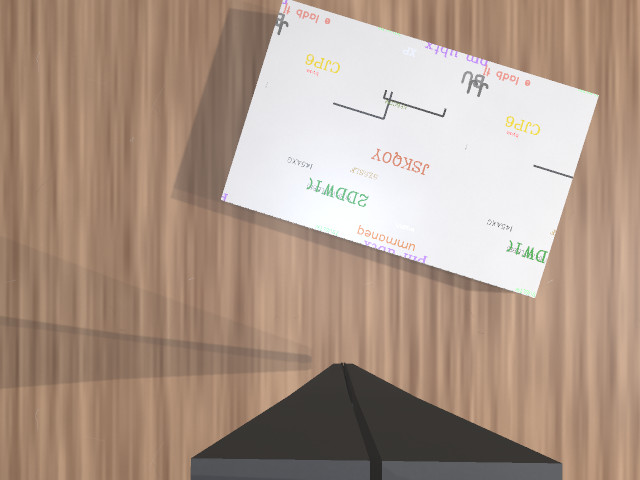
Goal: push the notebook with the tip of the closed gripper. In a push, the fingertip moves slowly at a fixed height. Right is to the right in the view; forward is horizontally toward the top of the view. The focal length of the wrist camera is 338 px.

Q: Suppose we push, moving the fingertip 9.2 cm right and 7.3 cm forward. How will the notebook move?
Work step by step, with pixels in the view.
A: The push goes from (342, 370) to (548, 206).
In the view, it goes mostly right.
The center of mass is at (405, 151).
The push's line passes below the center of mass.
Pushing right, below the center of mass, turns it counterclockwise.
Answer: It slides, and turns counterclockwise by about 25° (seen from above).
